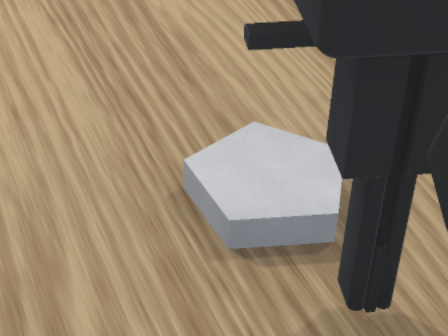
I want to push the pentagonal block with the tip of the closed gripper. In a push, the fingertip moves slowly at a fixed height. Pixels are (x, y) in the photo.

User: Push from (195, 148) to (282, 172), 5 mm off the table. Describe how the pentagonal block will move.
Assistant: It slides, and turns clockwise by about 30° (seen from above).
